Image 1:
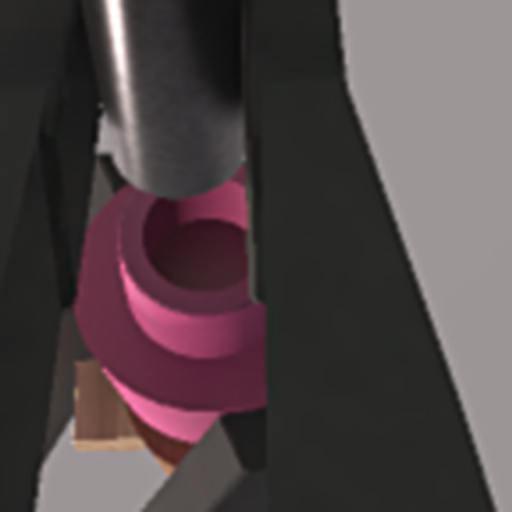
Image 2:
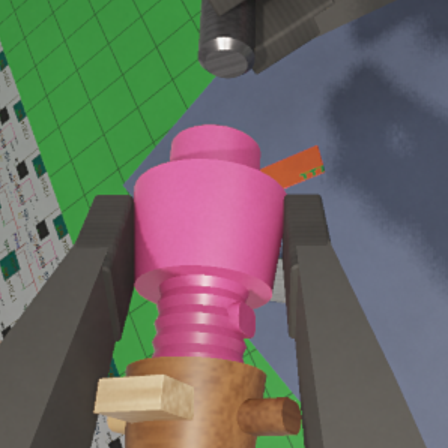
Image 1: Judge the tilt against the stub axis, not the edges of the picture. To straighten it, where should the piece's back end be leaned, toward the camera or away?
It should be leaned toward the camera.

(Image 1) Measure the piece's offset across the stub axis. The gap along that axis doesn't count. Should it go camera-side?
Yes.

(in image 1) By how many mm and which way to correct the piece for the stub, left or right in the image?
1.6 mm left
